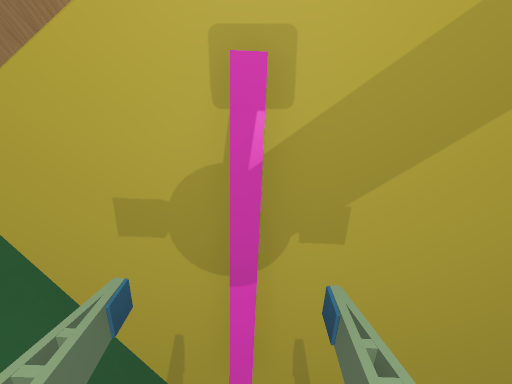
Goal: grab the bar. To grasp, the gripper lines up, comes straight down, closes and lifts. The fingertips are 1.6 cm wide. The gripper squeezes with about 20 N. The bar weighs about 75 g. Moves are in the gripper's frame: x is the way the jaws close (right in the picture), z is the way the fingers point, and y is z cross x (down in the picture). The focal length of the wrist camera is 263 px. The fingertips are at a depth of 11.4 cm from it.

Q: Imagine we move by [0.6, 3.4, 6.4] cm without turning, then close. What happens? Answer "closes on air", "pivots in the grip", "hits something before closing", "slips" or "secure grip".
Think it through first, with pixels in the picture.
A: Open fingertips: [187, 267] and [305, 271]
Their height above the table: 2.3 cm
Way in: clear.
Between the pads: nothing. They close 0.9 cm short of it.
Answer: closes on air
